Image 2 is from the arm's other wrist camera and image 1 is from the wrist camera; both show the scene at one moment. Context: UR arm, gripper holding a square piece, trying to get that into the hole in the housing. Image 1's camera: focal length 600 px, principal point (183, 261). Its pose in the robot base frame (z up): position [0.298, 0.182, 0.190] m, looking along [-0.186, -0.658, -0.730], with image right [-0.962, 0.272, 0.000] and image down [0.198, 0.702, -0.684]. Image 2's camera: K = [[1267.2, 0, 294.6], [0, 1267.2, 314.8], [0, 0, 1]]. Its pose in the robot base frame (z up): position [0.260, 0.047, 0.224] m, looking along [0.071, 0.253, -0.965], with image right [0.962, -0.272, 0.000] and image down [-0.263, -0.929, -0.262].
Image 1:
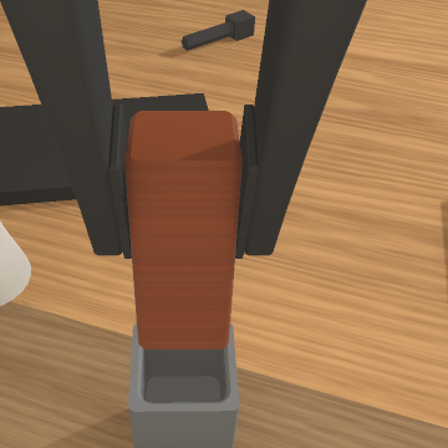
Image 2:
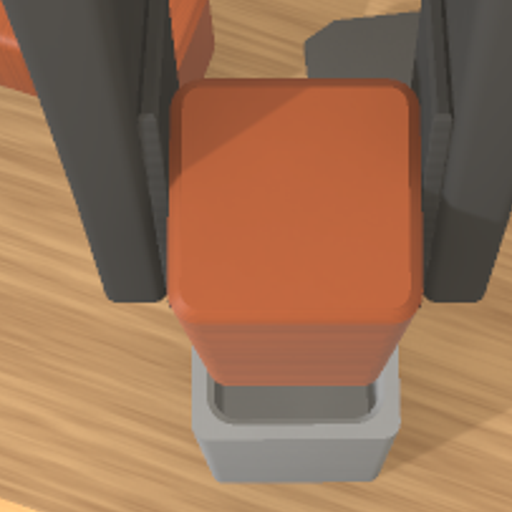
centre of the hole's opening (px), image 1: (183, 363)
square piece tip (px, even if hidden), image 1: (183, 318)
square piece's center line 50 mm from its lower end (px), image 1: (183, 149)
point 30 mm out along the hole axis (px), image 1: (183, 295)
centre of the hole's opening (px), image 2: (295, 337)
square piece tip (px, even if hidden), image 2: (295, 300)
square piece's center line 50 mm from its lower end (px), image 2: (295, 205)
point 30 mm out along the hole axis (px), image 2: (295, 277)
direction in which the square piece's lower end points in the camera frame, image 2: [0.00, 0.16, 0.99]
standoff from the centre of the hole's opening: 20 mm
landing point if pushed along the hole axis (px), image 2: (295, 339)
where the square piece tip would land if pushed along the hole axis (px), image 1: (183, 363)

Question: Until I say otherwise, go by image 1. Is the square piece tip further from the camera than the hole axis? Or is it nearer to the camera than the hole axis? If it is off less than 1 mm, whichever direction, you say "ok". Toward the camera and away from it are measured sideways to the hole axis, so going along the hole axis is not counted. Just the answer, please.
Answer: ok

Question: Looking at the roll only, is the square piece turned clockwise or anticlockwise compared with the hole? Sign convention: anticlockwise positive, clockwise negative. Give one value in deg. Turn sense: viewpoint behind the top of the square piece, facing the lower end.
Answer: -1

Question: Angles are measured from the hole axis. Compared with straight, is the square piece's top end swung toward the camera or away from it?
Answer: The top end is swung away from the camera.
